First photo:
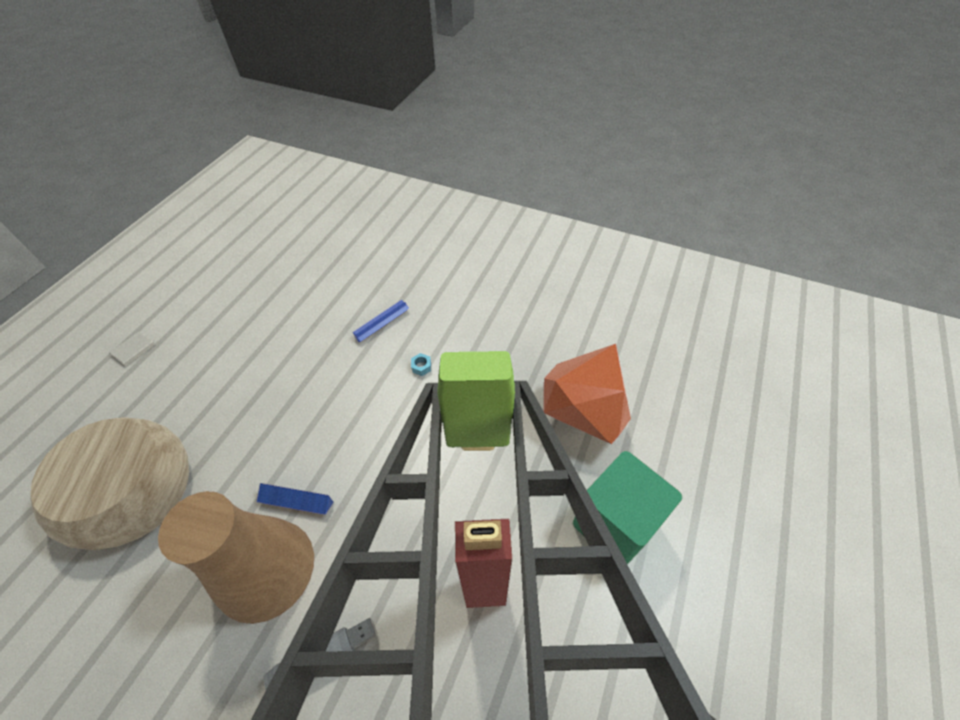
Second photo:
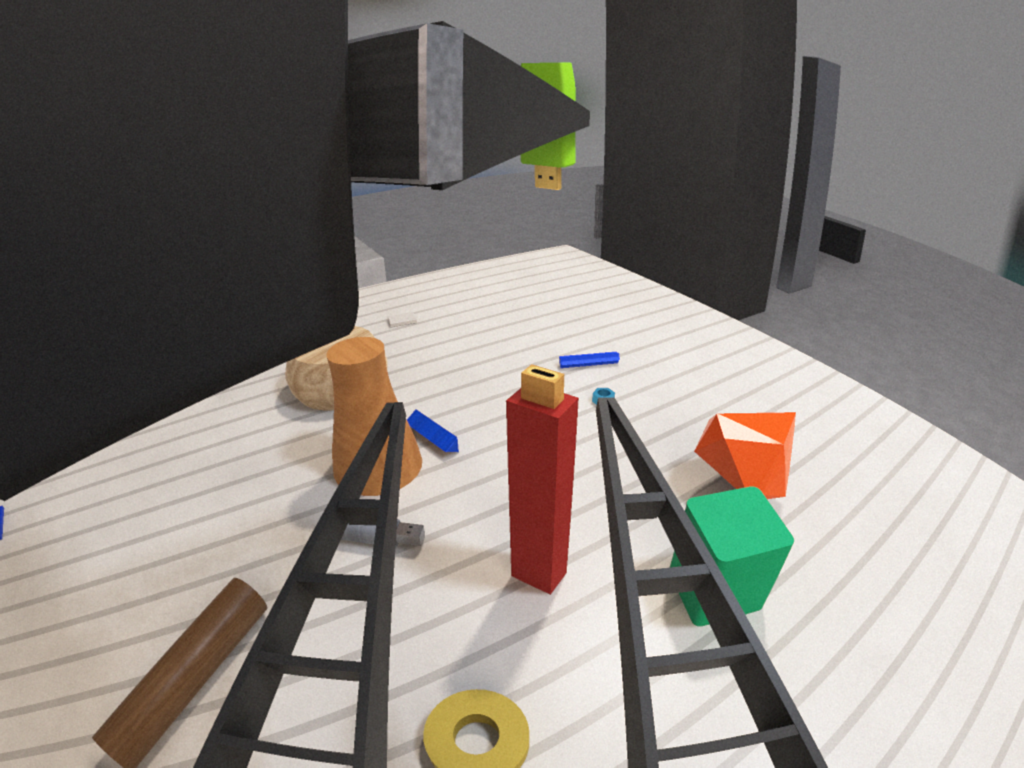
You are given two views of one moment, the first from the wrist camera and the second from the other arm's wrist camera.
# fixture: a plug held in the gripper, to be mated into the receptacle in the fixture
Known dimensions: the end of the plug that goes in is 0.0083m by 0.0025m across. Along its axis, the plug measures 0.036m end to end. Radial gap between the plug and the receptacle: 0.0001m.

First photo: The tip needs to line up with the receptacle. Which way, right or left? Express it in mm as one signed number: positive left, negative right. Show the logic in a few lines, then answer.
Tip at [478, 446], receptacle at [482, 531]
Gap along the axis ≈ 58.9 mm
Pushed straight in, it lands at [482, 523]
Its miss has a component of 0.2 px left
Scale that way ≈ 2.96 px/mm
Offset = 0.2 / 2.96 = 0.1 mm
Answer: -0.1
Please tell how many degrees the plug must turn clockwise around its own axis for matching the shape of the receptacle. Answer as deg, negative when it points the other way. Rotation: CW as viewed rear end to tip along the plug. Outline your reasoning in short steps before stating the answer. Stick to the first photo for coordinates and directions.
Across its tip, its midline runs from [461, 446] to [495, 446]
Matched to the receptacle, that would run from [461, 447] to [495, 445]
So it's rolled about 2° clockwise
Answer: -2
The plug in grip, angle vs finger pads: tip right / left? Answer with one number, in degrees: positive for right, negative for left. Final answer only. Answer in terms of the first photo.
-1
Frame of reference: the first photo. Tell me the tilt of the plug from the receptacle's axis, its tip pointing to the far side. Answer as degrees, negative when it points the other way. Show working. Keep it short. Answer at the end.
If it were straight, the plug would be seen about 26° from end-on
It's seen about 24° from end-on
Its rear end leans 26 - 24 = 2° to the near side, so its tip points to the far side
Answer: 2
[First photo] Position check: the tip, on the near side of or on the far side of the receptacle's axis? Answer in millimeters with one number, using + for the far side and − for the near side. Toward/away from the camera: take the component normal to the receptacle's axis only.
2.6
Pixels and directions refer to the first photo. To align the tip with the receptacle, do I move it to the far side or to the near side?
near side
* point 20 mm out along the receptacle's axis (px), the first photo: [481, 511]
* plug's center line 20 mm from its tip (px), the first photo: [476, 406]
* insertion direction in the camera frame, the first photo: [0.01, 0.58, 0.82]
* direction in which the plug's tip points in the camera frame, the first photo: [0.00, 0.55, 0.84]
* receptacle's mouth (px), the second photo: [542, 373]
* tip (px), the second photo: [548, 187]
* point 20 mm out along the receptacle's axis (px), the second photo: [543, 316]
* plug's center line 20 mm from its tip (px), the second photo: [547, 118]
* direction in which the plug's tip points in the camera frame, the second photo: [0.03, 0.84, 0.55]
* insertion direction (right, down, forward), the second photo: [0.02, 0.86, 0.52]
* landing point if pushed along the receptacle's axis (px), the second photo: [546, 369]
